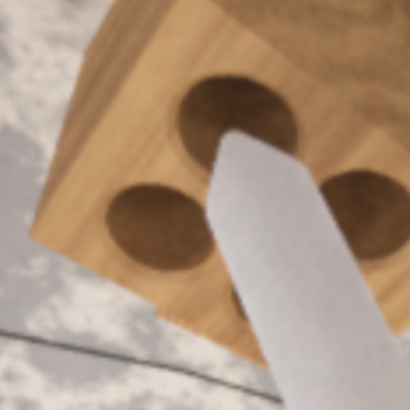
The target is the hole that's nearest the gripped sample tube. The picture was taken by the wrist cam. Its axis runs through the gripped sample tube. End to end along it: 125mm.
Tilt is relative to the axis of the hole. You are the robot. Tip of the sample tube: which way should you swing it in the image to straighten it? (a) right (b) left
a

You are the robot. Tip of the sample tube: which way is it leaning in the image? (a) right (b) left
b

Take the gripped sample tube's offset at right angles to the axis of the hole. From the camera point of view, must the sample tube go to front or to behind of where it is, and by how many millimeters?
To behind, 1.6 mm

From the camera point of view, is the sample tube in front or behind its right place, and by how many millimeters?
In front, 1.6 mm
